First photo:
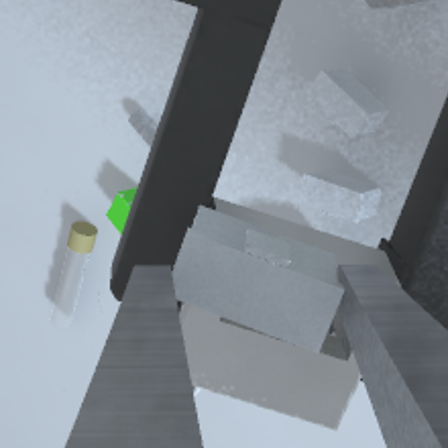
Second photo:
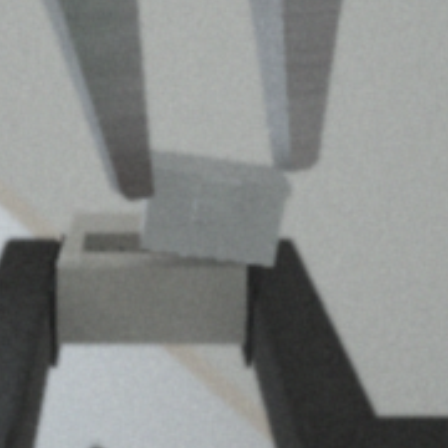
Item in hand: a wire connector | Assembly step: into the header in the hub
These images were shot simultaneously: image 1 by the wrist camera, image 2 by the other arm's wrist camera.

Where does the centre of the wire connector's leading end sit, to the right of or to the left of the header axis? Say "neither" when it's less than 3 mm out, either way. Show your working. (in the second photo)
Leading end at [203, 245], header at [143, 242]
Gap along the axis ≈ 2.9 mm
Pushed straight in, it lands at [203, 260]
Its miss has a component of 60.3 px right
Scale that way ≈ 5.17 px/mm
Offset = 60.3 / 5.17 = 11.7 mm
=> right
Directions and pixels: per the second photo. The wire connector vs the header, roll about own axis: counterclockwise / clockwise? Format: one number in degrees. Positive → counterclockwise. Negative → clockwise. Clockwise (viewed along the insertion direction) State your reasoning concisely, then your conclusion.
Across its leading end, its midline runs from [139, 237] to [267, 254]
Matched to the header, that would run from [139, 237] to [267, 254]
So it's rolled about 0°
=> 0
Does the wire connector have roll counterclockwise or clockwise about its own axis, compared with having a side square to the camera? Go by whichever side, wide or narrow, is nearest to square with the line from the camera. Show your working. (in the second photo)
Across its leading end, its midline runs from [139, 237] to [267, 254]
Square to the camera, that would run from [140, 233] to [268, 259]
So it's rolled about 10° counterclockwise
=> counterclockwise
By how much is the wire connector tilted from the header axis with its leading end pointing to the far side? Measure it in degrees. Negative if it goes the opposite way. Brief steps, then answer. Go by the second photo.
If it were straight, the wire connector would be seen about 70° from end-on
It's seen about 67° from end-on
Its back end leans 70 - 67 = 3° to the near side, so its leading end points to the far side
=> 3
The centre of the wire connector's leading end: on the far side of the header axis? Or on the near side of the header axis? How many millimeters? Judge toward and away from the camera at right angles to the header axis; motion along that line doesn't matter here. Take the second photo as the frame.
9.2 mm to the near side
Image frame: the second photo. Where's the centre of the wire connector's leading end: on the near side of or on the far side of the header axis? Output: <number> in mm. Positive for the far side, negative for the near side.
-9.2
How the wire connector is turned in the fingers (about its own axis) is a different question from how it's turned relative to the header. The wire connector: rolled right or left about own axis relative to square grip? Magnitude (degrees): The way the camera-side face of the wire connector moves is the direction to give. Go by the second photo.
18° left
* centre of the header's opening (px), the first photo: [294, 315]
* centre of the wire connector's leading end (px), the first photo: [255, 257]
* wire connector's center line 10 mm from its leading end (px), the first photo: [253, 279]
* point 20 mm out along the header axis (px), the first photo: [309, 381]
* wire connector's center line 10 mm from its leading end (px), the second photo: [212, 195]
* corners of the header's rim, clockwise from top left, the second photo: [84, 233], [201, 233], [206, 252], [80, 252]
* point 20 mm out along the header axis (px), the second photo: [143, 144]
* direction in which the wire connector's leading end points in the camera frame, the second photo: [-0.14, 0.97, 0.18]
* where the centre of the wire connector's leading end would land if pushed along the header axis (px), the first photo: [254, 249]
